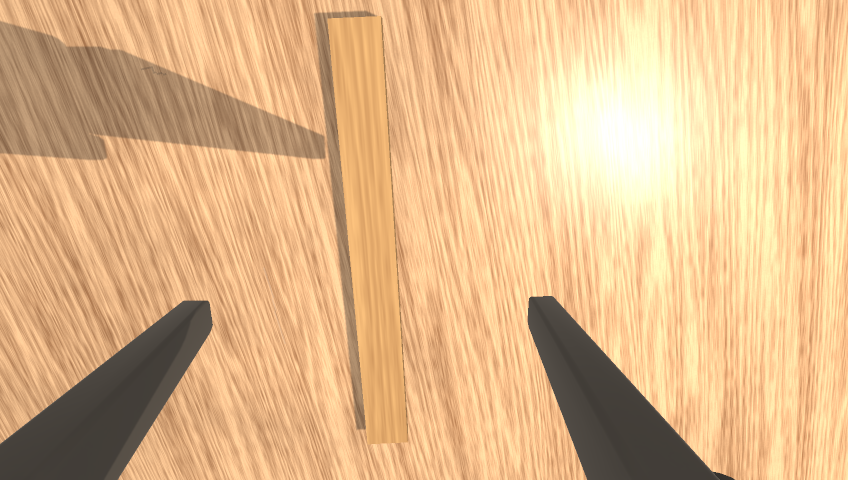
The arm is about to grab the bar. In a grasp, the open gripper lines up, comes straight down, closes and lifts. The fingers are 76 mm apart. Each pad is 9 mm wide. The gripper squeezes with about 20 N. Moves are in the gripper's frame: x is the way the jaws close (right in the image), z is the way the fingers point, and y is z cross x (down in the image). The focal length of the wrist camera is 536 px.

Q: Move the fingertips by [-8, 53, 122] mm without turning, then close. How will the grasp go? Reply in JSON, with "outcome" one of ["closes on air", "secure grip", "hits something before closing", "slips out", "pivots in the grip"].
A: {"outcome": "secure grip"}

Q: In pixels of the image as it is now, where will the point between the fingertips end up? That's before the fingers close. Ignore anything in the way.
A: [374, 293]
